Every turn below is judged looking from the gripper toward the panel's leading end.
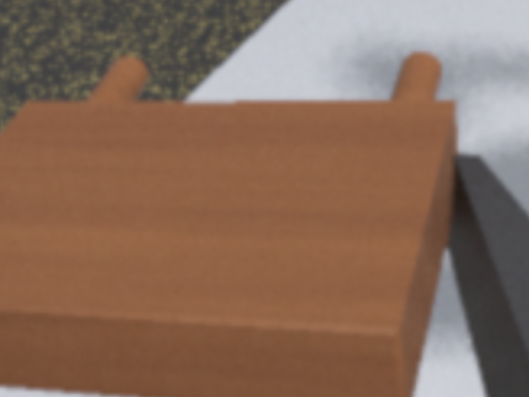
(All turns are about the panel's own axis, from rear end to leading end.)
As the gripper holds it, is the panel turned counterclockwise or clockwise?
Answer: counterclockwise
